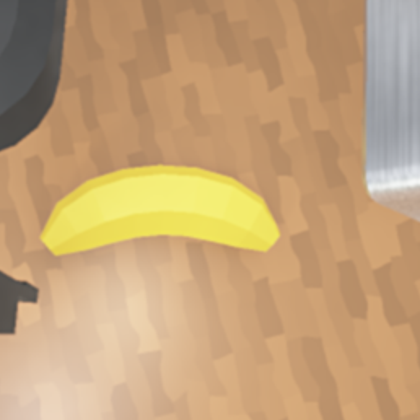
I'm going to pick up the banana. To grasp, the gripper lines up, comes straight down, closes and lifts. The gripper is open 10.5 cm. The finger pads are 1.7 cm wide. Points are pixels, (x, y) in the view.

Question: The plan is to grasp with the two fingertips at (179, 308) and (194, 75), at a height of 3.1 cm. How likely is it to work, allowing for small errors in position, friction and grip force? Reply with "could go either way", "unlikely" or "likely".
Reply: unlikely
